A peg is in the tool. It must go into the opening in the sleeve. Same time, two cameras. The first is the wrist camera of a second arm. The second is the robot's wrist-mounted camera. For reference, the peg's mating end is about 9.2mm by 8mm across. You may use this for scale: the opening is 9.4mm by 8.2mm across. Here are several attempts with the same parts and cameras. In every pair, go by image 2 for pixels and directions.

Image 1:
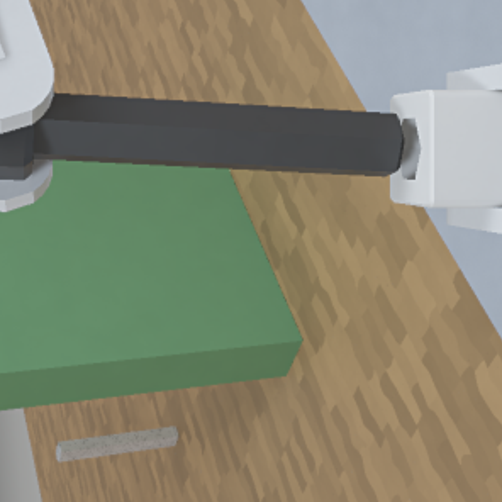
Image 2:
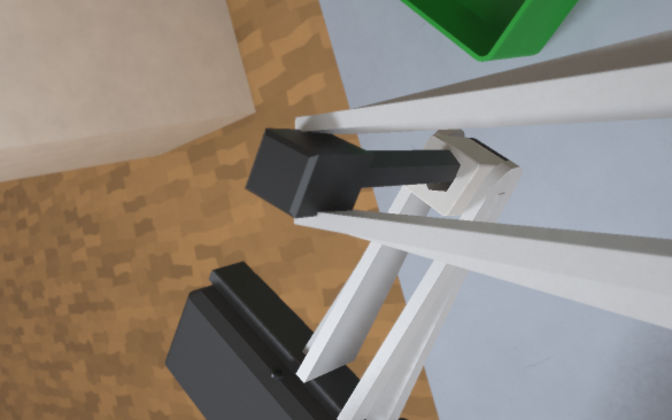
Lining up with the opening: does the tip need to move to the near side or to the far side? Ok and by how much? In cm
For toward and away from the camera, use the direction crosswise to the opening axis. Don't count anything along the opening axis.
Far side, 0.18 cm
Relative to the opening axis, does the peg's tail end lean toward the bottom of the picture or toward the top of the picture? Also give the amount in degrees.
Down, 2 degrees

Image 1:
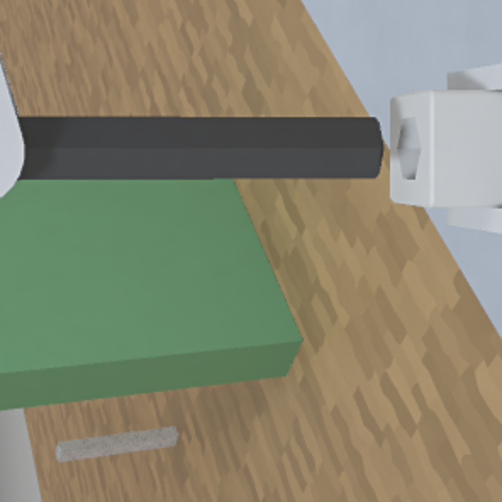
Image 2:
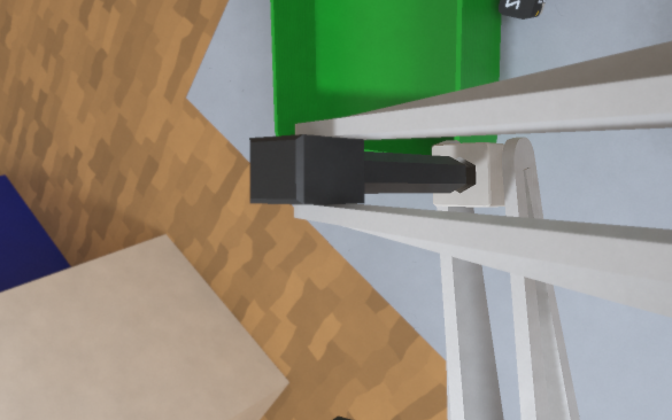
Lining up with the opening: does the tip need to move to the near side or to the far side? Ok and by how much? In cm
Far side, 0.01 cm
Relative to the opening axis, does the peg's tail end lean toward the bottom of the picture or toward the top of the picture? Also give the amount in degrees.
0 degrees

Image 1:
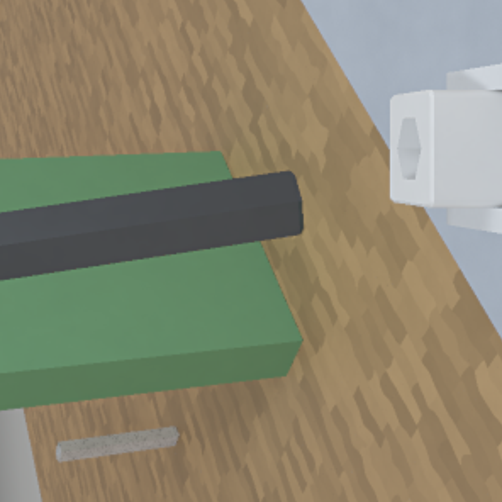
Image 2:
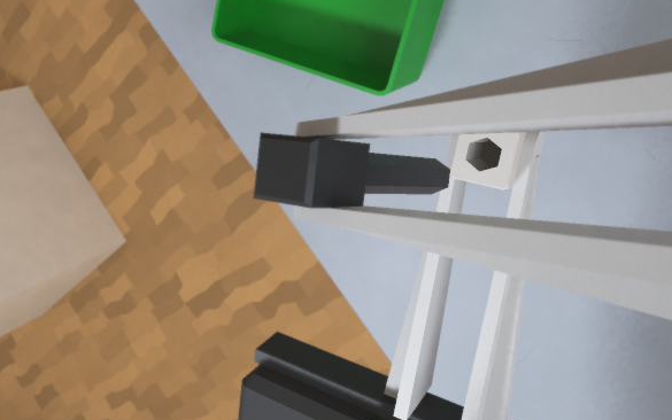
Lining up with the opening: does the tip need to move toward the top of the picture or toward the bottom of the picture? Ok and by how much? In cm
Up, 0.54 cm
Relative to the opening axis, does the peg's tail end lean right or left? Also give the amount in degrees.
Left, 7 degrees
